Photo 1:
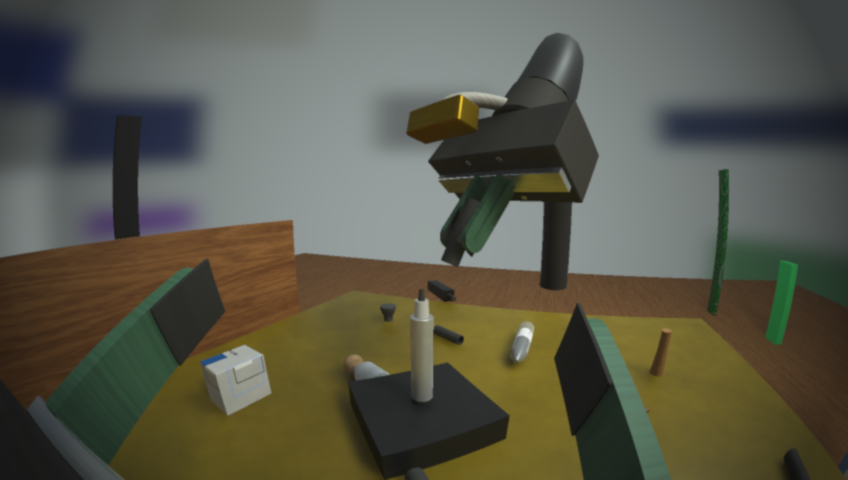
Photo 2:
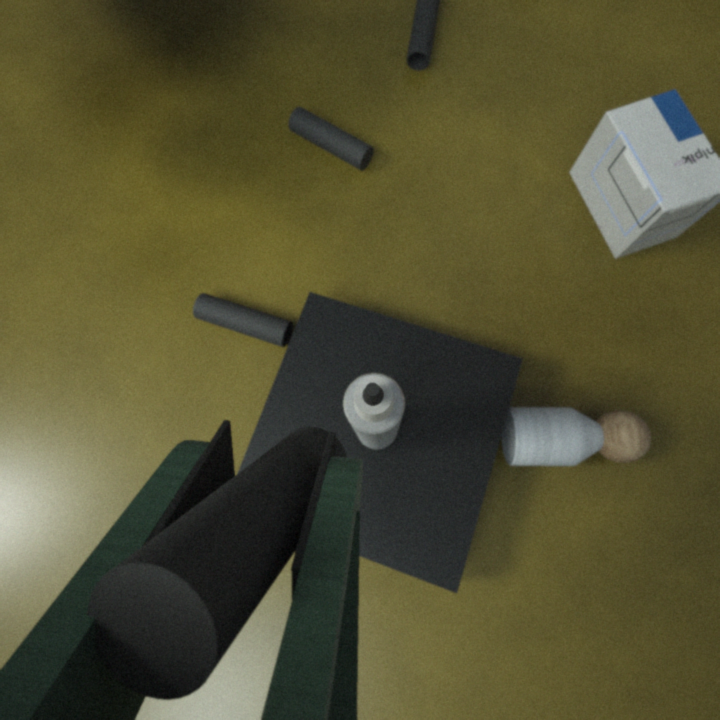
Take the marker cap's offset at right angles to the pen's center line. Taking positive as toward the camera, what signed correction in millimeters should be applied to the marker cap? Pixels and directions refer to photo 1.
+5 mm
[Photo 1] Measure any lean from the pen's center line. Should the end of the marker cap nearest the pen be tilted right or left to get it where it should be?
right
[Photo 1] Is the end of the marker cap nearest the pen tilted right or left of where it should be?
left
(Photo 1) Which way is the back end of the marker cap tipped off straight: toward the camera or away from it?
The back end is tipped away from the camera.
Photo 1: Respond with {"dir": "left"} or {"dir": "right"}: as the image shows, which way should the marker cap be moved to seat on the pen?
{"dir": "left"}
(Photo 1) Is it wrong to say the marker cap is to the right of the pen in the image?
No
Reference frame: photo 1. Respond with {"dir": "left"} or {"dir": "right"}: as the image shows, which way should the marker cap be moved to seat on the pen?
{"dir": "left"}
